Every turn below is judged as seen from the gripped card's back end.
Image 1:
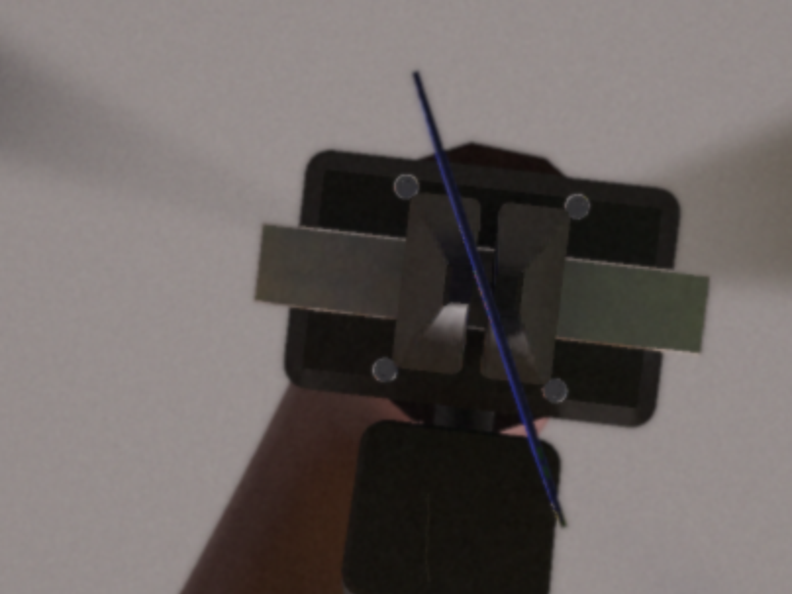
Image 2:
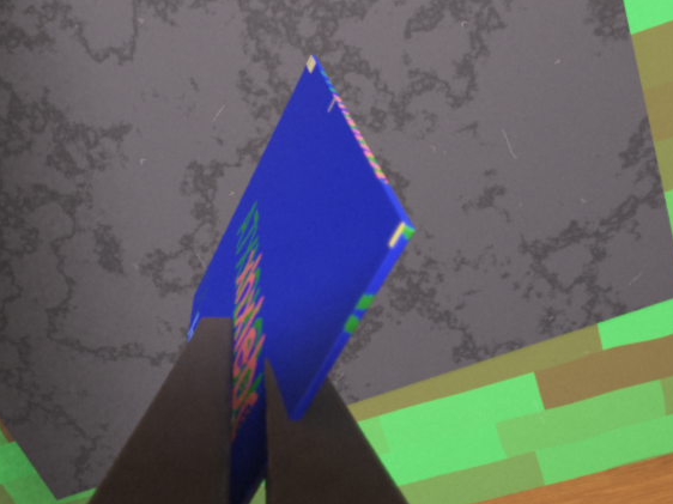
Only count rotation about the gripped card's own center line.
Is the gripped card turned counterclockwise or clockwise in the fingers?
Clockwise
